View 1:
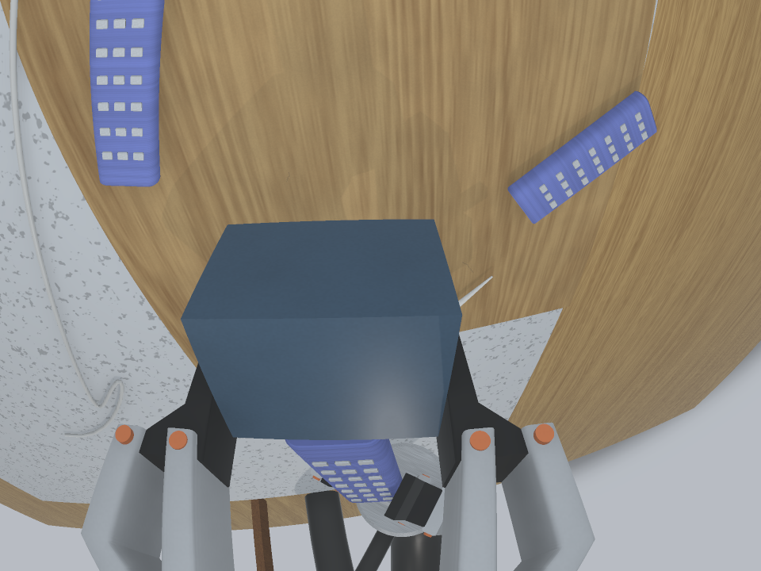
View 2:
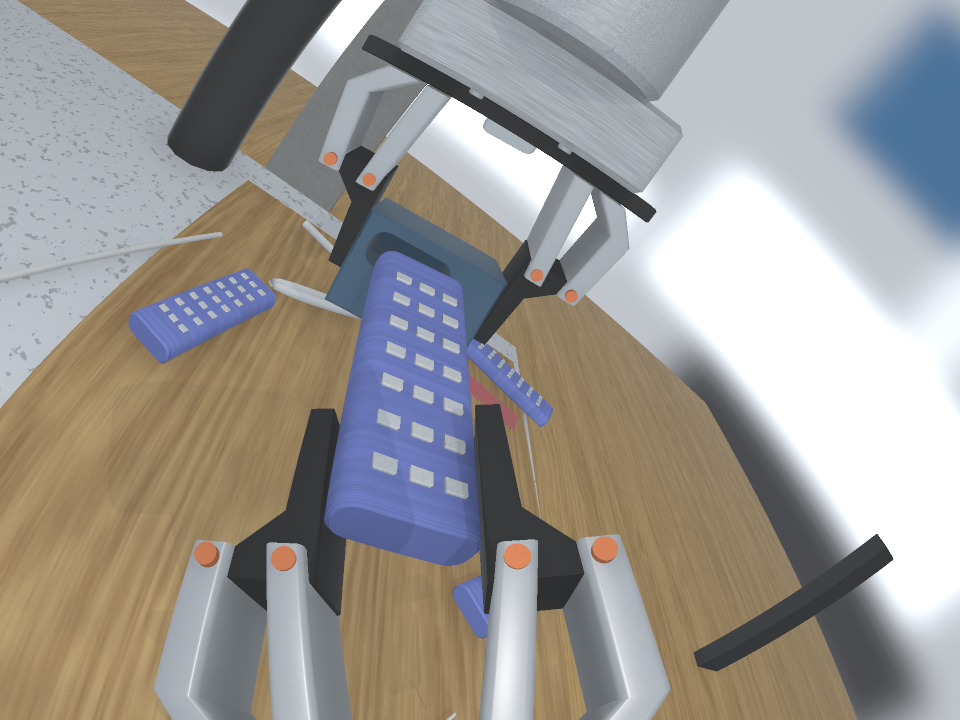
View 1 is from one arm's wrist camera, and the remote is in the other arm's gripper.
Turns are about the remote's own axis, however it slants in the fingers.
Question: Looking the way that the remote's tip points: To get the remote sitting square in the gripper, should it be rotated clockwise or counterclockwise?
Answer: counterclockwise
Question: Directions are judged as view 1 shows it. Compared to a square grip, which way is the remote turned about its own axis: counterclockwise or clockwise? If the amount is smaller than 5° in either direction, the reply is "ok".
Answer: counterclockwise
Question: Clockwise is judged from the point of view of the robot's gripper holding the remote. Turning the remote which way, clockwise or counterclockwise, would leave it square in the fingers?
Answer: counterclockwise
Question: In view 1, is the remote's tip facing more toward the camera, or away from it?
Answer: toward
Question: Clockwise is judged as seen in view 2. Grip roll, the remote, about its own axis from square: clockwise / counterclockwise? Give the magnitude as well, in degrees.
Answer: clockwise, 30.7°
